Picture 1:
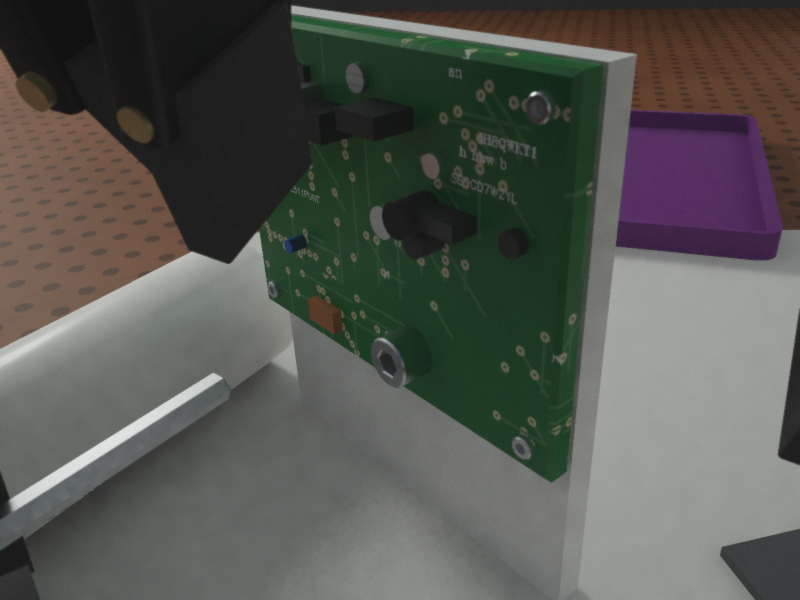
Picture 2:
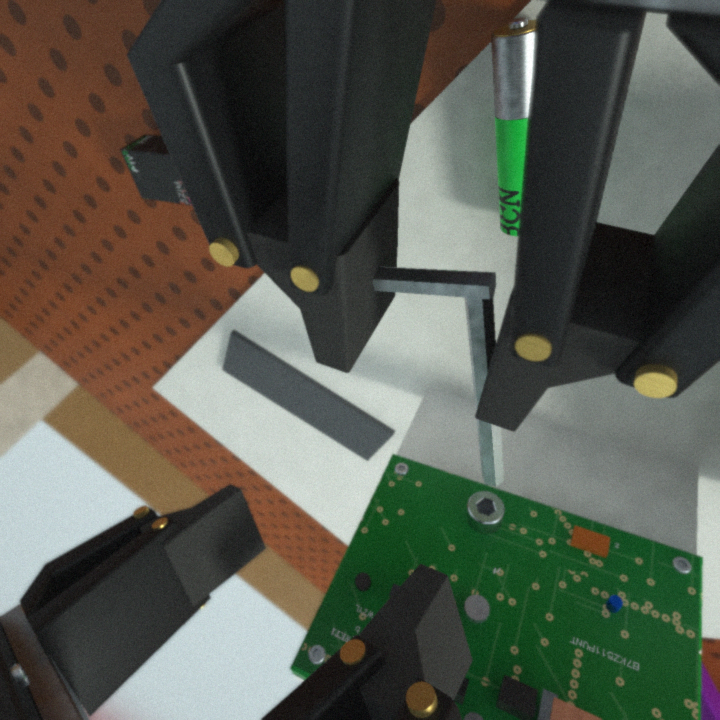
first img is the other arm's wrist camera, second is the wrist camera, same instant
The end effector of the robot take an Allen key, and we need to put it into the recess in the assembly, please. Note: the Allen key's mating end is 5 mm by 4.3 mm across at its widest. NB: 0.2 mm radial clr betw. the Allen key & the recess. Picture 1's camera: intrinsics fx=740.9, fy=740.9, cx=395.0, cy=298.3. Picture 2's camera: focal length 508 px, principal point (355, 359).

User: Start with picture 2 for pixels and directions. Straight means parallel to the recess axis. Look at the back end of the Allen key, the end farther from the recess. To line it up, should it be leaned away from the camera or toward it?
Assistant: Toward it
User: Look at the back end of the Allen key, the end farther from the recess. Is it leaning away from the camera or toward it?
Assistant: Away
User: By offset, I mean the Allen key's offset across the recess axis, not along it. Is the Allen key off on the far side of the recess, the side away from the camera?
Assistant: No
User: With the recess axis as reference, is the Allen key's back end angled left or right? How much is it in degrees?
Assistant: left, 9°
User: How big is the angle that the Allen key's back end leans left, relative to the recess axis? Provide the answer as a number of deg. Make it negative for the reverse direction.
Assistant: 9
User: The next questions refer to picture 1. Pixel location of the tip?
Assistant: (222, 385)
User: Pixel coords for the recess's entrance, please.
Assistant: (386, 363)
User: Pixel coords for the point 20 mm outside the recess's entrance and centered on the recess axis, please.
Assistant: (300, 408)
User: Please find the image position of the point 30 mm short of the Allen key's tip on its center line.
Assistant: (49, 496)
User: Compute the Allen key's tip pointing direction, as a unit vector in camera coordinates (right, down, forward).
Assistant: [0.65, -0.44, 0.62]
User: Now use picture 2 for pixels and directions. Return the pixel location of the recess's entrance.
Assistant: (486, 506)
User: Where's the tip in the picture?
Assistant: (493, 478)
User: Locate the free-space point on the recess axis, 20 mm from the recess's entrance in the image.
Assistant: (492, 469)
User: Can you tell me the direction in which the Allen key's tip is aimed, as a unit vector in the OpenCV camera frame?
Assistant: [0.21, 0.76, 0.62]
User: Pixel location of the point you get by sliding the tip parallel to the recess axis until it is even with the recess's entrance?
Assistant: (481, 540)
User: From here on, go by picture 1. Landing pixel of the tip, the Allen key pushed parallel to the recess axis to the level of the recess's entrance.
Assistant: (378, 313)
